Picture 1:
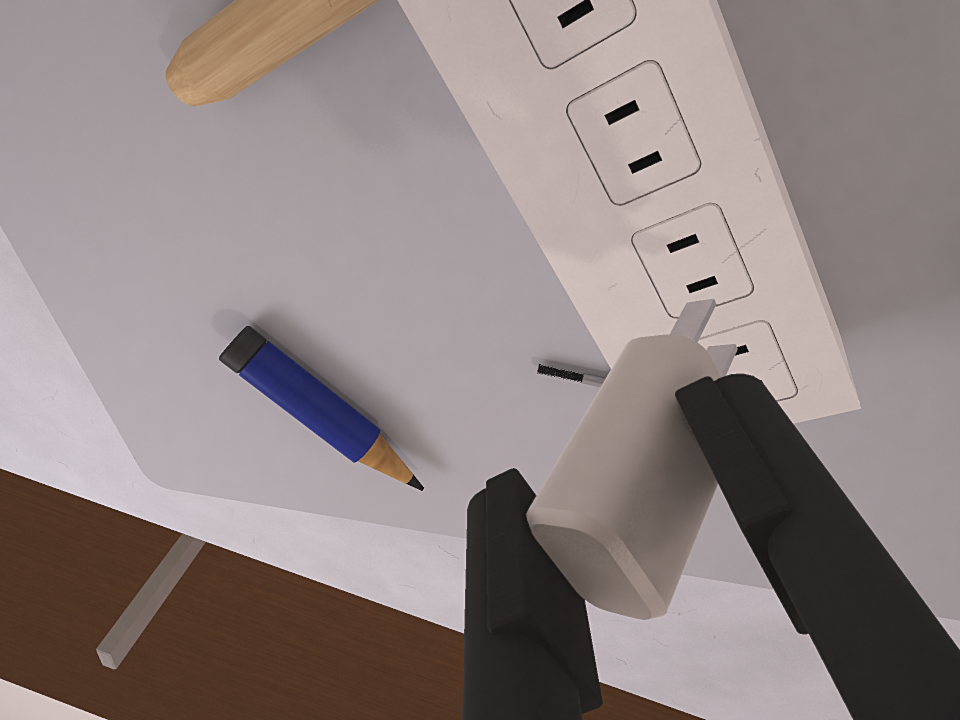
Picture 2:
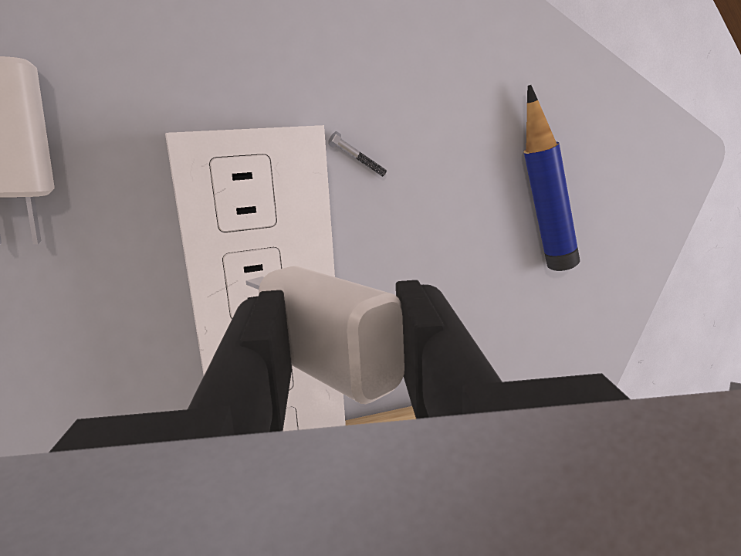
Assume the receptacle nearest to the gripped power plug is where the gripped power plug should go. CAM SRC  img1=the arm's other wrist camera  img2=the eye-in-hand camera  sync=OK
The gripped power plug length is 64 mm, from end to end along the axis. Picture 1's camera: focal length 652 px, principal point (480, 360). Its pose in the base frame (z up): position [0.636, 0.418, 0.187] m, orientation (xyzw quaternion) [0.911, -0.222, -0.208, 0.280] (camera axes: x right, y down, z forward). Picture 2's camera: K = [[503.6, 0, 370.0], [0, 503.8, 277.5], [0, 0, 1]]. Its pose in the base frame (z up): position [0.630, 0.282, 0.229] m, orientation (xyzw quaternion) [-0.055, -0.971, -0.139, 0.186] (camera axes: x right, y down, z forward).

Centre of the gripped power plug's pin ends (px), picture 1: (712, 324)
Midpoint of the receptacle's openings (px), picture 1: (692, 264)
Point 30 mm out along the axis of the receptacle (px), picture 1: (691, 332)
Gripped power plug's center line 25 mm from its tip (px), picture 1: (673, 404)
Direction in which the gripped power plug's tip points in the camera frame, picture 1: [0.51, -0.67, 0.55]
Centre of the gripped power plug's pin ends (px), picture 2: (256, 297)
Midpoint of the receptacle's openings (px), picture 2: (255, 284)
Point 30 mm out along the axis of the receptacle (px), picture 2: (270, 306)
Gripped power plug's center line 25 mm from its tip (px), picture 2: (296, 314)
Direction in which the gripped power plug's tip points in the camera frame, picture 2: [-0.66, -0.18, 0.73]
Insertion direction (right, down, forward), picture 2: [-0.38, -0.25, 0.89]
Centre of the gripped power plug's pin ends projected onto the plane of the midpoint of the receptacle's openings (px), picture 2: (244, 279)
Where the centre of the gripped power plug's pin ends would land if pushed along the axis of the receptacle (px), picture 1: (711, 267)
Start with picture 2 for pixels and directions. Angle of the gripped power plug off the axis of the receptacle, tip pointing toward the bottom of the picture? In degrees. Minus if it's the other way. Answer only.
1.4
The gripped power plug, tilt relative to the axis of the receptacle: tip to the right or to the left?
Left
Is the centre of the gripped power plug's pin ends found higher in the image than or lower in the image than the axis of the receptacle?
Higher
